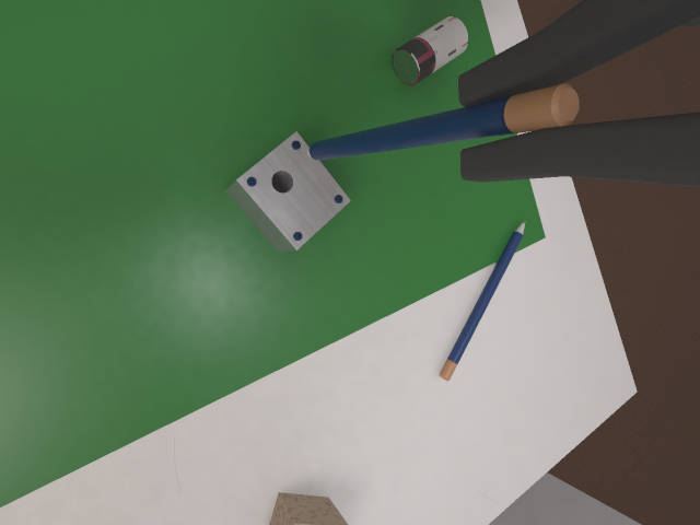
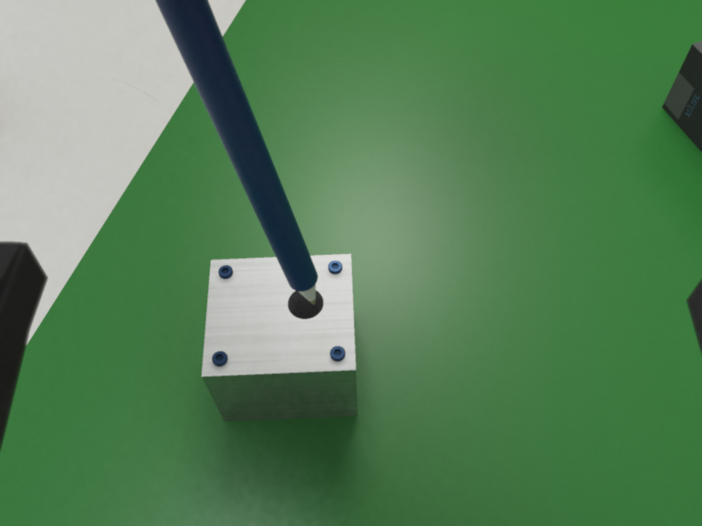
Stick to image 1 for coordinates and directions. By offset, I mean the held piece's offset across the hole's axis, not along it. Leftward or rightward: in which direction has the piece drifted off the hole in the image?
Rightward
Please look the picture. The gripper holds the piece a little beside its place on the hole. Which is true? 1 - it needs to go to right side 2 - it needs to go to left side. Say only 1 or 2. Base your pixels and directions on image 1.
2
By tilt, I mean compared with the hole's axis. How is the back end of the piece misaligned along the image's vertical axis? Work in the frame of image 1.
Tilted down
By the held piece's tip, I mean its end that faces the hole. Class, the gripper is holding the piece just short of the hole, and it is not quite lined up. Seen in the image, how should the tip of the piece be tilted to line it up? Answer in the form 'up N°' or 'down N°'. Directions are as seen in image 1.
down 8°
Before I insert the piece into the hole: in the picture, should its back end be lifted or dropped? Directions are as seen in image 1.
Lifted
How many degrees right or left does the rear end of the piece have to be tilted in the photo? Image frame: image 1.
4° left.
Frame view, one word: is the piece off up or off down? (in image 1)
up
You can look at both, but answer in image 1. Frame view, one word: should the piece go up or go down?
down
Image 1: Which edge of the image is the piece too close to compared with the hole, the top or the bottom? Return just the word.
top
